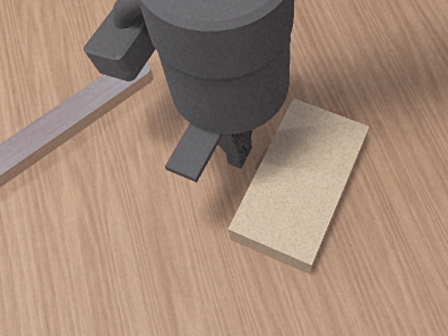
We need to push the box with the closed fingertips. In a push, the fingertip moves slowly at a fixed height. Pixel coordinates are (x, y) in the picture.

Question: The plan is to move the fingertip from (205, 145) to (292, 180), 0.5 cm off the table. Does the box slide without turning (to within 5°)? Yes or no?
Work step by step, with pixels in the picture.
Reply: In the picture, it goes mostly right.
The center of mass is at (301, 182).
The push's line passes through the center of mass.
Pushing right, through the center of mass, slides it with almost no turn.
Answer: Yes
